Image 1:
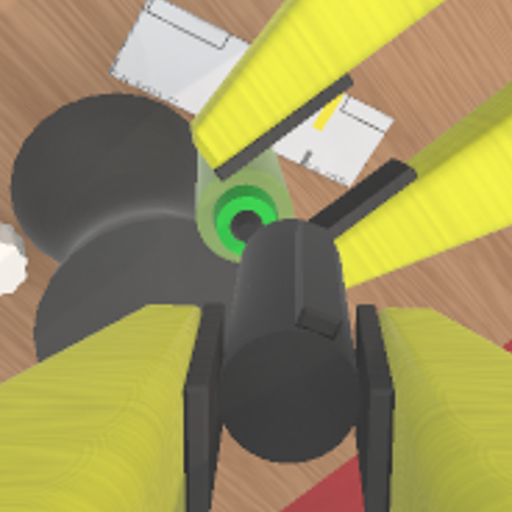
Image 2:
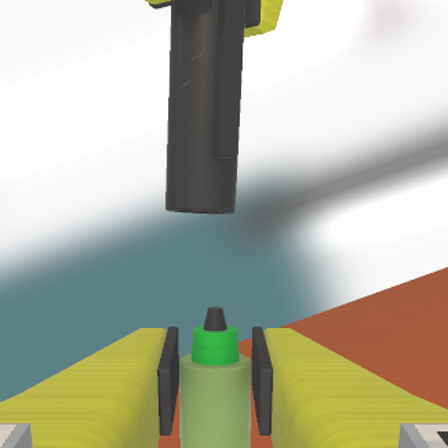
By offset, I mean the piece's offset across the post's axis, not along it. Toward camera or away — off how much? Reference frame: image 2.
4.4 mm toward the camera.
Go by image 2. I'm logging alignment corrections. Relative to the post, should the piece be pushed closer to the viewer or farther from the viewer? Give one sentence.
It should be pushed farther from the viewer.
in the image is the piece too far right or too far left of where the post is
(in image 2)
too far left
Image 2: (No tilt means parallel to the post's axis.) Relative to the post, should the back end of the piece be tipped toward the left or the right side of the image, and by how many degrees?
Toward the left side, 3 degrees
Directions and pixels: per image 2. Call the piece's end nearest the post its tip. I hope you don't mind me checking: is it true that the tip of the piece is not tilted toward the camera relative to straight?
No
